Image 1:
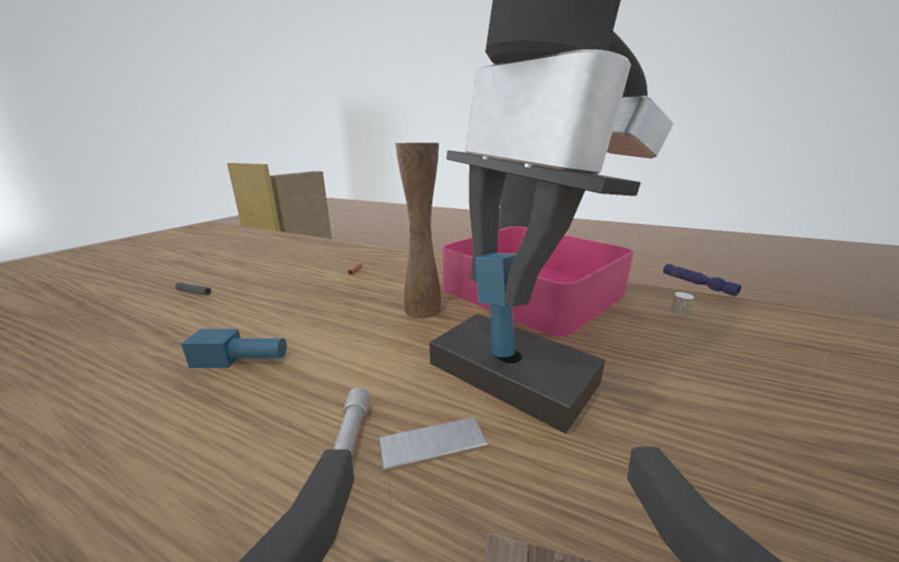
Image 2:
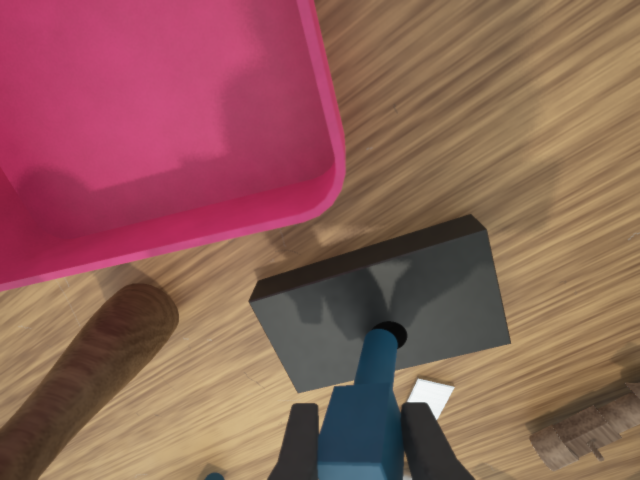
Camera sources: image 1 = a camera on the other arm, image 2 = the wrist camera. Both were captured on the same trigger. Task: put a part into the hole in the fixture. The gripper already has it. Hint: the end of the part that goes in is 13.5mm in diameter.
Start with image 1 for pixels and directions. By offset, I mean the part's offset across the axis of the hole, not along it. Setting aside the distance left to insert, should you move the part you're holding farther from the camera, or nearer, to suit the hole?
Nearer
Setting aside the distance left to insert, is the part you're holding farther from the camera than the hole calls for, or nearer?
Farther
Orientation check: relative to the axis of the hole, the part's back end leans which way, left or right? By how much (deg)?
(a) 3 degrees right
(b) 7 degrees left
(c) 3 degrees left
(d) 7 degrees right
b
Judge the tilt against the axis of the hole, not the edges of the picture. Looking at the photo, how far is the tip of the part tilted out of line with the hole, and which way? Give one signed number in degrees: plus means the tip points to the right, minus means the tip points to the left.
7°
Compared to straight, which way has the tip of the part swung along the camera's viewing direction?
Toward the camera
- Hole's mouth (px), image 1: [509, 356]
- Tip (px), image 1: [503, 352]
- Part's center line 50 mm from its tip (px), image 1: [498, 271]
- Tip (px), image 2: [380, 342]
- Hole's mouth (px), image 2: [388, 336]
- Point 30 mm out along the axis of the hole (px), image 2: [399, 395]
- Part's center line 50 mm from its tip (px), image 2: [361, 455]
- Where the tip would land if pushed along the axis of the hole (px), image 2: [380, 340]
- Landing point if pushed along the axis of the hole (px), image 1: [503, 354]
